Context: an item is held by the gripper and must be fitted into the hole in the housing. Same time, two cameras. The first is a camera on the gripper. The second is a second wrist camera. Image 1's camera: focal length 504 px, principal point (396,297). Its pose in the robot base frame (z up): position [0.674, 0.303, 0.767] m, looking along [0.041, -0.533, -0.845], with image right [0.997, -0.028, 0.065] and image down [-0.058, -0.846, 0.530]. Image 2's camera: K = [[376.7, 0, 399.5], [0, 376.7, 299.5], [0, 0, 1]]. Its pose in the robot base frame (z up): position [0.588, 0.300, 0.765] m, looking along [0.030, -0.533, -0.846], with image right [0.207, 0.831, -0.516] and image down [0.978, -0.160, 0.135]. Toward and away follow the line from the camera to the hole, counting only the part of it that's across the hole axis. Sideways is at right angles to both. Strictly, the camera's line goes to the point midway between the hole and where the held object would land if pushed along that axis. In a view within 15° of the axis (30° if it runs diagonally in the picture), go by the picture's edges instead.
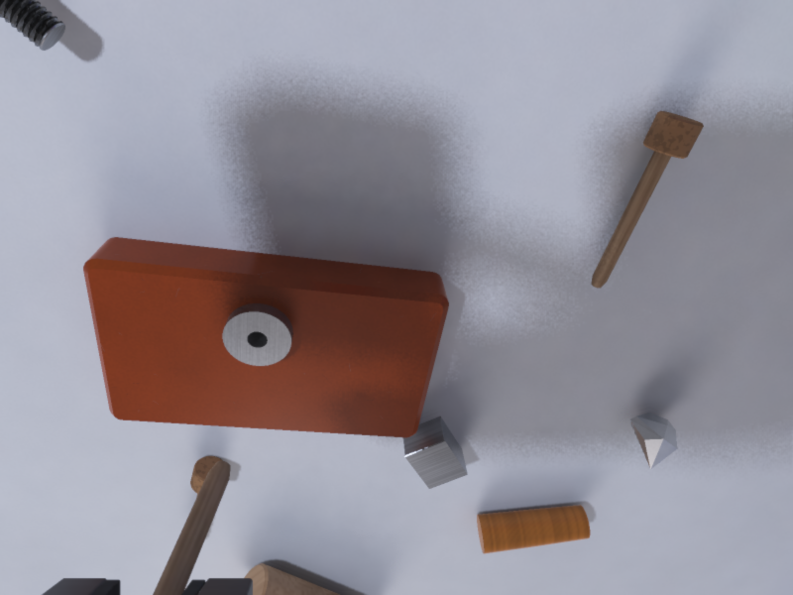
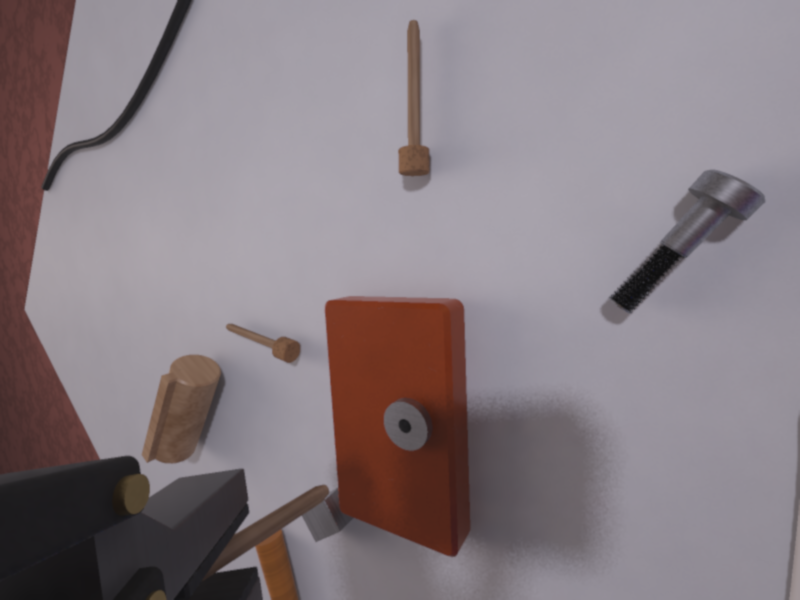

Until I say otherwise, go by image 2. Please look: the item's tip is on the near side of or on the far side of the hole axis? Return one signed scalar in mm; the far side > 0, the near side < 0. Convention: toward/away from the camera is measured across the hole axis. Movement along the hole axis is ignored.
1

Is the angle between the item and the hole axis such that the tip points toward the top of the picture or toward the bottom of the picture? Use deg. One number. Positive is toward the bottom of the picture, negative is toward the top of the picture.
6

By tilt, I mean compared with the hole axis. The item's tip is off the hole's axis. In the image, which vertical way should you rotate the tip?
Up
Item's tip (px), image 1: (223,465)
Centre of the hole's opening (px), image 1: (257,339)
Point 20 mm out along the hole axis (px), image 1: (243,387)
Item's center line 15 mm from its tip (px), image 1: (195,530)
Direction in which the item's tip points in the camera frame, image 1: [0.06, -0.53, 0.85]
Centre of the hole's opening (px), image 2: (404,426)
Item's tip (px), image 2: (325,490)
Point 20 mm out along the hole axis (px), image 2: (374,451)
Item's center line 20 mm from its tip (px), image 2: (266,526)
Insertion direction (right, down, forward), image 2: [0.52, -0.14, 0.85]
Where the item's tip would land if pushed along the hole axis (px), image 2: (403,426)
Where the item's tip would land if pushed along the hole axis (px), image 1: (257,341)
